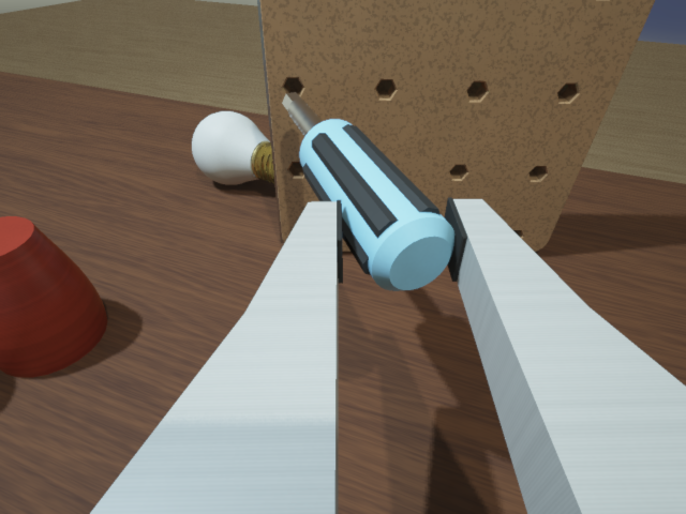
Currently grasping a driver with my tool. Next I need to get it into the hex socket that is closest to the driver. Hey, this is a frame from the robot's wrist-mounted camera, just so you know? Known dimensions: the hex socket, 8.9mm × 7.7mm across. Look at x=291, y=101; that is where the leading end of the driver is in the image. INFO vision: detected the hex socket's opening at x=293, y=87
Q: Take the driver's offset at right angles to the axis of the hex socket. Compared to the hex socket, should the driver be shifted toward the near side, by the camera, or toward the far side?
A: Toward the near side, 1.9 mm.
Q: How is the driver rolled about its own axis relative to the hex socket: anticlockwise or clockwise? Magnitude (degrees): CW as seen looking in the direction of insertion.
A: Anticlockwise, 2 degrees
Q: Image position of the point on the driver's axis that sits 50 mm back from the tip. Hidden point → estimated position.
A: x=332, y=152
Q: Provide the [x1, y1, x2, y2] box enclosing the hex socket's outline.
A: [283, 78, 302, 97]
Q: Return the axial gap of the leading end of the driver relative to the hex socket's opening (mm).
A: 10.9 mm
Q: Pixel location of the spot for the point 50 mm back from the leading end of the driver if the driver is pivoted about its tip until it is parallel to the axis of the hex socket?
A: x=277, y=154
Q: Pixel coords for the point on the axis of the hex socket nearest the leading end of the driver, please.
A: x=290, y=96
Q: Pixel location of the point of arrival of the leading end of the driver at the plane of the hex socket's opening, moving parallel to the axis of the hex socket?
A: x=293, y=92
